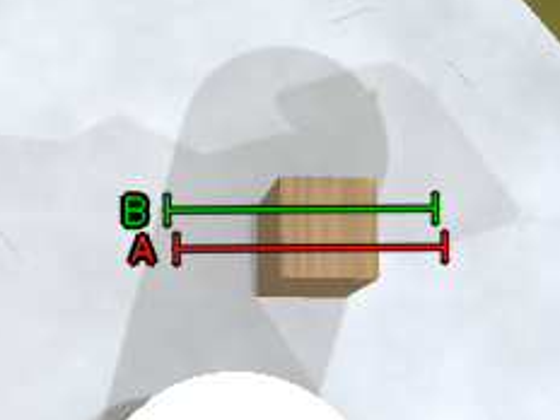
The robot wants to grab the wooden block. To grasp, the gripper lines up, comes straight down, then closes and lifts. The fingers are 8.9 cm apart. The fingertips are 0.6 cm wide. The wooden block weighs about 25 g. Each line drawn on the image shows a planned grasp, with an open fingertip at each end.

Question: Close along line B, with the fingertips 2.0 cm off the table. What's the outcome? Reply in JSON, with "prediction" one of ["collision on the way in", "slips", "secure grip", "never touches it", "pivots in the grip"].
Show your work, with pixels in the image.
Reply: Open fingertips: (167, 210) and (435, 208)
Way in: clear.
The fingers overlap it by 2.3 cm from their tips.
Width at the pads: 2.9 cm
Once gripped, the pads press on it head-on.
Weight: about 25 g
Center of mass: (313, 240), 1.1 cm horizontally from the middle of where it's gripped
The pads can hold that.
Answer: {"prediction": "secure grip"}
